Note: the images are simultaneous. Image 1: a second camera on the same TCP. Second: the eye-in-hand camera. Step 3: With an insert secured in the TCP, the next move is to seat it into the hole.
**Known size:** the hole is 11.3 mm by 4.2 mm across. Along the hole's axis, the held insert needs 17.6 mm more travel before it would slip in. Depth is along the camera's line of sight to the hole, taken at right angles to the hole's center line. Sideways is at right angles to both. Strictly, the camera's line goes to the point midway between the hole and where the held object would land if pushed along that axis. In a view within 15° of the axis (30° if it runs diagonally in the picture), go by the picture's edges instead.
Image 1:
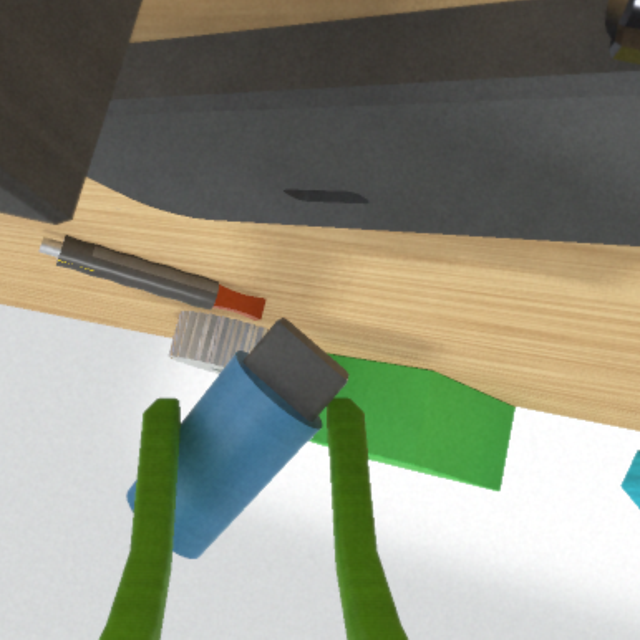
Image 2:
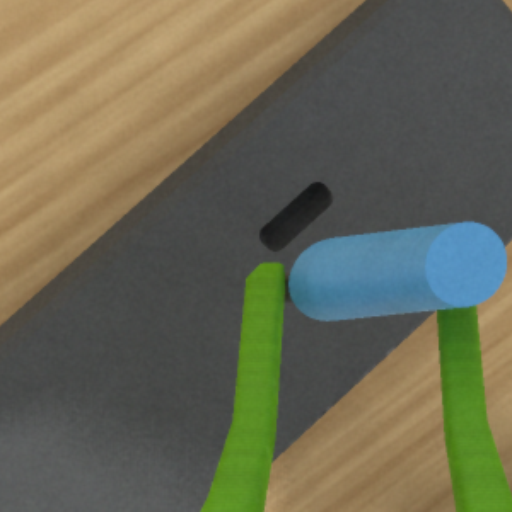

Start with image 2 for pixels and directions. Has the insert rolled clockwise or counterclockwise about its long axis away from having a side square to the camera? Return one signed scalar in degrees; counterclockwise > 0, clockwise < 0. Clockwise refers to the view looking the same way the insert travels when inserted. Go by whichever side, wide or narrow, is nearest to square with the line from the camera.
7
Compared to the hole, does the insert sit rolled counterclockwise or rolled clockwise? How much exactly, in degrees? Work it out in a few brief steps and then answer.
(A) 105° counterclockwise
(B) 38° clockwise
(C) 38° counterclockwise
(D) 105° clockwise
Across its leading end, its midline runs from [299, 269] to [304, 295]
Matched to the hole, that would run from [293, 273] to [310, 290]
So it's rolled about 38° clockwise
Answer: B
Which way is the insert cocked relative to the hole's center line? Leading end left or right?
left
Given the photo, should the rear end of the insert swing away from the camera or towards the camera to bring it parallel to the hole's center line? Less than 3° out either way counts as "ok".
away
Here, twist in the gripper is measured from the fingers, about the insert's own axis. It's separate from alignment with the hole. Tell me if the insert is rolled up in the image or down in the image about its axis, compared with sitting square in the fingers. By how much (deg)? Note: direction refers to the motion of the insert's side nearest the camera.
down, 15°
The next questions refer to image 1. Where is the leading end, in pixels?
[314, 347]
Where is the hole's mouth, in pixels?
[325, 196]
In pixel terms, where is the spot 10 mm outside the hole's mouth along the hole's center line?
[305, 278]
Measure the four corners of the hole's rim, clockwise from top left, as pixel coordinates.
[278, 189], [354, 191], [374, 204], [299, 201]
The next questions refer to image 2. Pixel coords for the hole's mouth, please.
[296, 216]
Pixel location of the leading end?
[301, 282]
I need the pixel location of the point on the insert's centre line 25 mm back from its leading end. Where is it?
[448, 265]
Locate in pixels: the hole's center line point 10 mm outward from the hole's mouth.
[312, 245]
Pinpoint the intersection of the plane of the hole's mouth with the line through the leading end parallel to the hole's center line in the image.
[275, 227]
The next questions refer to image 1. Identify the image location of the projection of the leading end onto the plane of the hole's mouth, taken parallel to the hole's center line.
[350, 199]
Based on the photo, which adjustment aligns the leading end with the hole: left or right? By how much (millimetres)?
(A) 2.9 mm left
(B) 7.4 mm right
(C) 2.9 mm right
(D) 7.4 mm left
A
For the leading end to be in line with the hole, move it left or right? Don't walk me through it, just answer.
left
